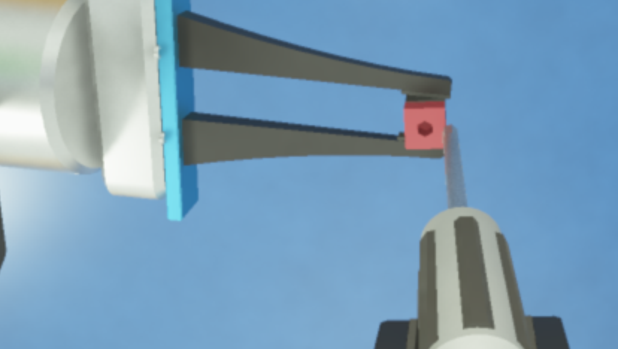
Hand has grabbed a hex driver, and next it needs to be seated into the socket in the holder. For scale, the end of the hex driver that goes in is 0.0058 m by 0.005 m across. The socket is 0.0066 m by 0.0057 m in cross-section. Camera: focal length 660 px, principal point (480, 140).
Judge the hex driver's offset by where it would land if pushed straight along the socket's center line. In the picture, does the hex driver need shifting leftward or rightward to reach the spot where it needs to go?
It needs shifting leftward.

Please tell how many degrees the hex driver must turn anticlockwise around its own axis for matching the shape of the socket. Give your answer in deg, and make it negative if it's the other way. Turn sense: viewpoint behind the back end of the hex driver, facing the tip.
13

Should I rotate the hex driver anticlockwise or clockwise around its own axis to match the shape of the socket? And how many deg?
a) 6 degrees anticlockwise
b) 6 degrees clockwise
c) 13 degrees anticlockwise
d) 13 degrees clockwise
c

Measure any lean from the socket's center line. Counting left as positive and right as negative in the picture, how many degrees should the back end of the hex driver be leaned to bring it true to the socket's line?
2°

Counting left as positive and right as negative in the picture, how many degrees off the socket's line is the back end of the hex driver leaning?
-2°
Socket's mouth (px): (425, 128)
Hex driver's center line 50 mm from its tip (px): (455, 188)
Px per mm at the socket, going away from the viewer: 2.5
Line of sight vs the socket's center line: 21 degrees
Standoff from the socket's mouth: 2.1 mm
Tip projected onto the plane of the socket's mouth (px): (449, 128)
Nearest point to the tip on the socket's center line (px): (424, 130)
